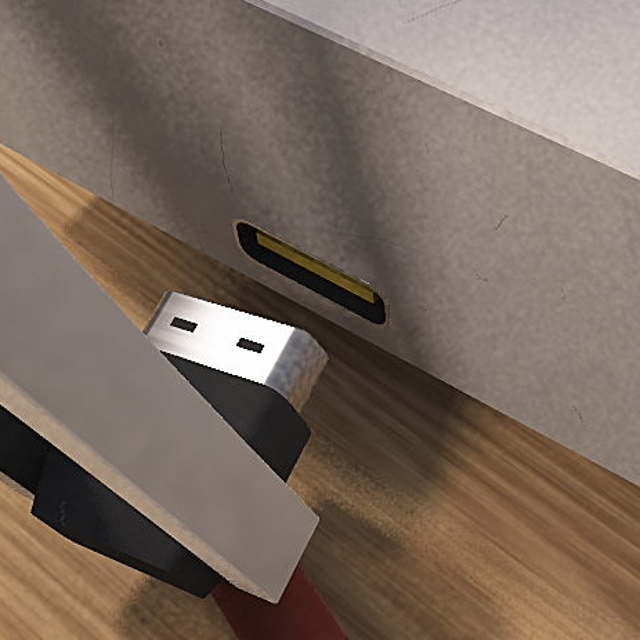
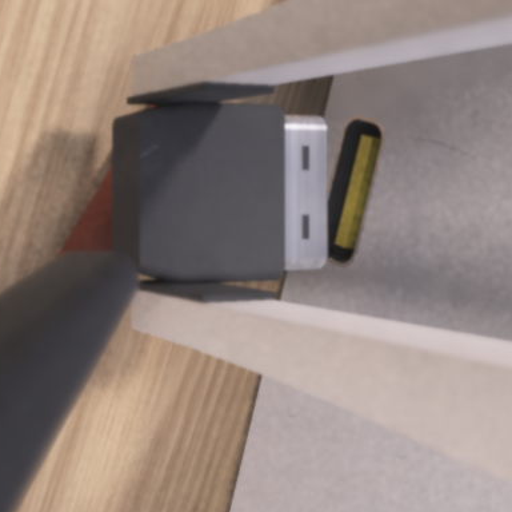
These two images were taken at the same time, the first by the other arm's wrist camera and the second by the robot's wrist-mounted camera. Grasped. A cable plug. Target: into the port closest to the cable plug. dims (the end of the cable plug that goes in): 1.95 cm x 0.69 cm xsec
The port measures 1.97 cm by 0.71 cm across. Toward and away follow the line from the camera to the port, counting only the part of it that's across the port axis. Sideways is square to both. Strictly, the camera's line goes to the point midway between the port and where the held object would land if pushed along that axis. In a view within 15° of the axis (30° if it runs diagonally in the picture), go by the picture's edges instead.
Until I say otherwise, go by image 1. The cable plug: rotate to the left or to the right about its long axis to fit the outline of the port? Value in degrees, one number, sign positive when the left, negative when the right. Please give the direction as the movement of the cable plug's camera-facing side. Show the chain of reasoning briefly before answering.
Across its leading end, its midline runs from [174, 301] to [323, 346]
Matched to the port, that would run from [166, 290] to [329, 357]
So it's rolled about 14° to the left
So: -14
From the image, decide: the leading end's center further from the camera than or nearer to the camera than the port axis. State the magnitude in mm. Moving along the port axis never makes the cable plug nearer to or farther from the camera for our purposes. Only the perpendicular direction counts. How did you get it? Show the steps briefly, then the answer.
Image 1: leading end at [246, 323], port at [310, 273]
Image 2: leading end at [313, 192], port at [349, 191]
Let g be the gap along the axis, d the offset away from image 1's camera, and s the offset to the right in image 1
s ≈ -1.9 mm
In image 1 it looks 8.2 mm out along the axis: 0.91 g + 0.43 d = 8.2
In image 2 it looks 0.7 mm across the axis (down is positive): -0.58 d + 0.81 s = 0.7
Solving: g = 10.8 mm, d = -3.9 mm
So: nearer, 3.9 mm
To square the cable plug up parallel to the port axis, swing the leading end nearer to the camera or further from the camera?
further
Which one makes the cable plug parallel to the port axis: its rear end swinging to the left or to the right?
left
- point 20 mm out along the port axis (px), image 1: [198, 409]
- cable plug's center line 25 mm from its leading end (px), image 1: [124, 541]
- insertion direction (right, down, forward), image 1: [0.53, -0.69, 0.48]
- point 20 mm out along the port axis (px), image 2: [238, 179]
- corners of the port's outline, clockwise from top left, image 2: [348, 116], [385, 126], [350, 267], [315, 251]
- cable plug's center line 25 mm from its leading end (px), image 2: [136, 192]
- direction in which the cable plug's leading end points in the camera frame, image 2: [0.92, 0.00, 0.40]
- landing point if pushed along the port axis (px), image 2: [371, 198]
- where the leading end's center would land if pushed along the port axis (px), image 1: [306, 250]
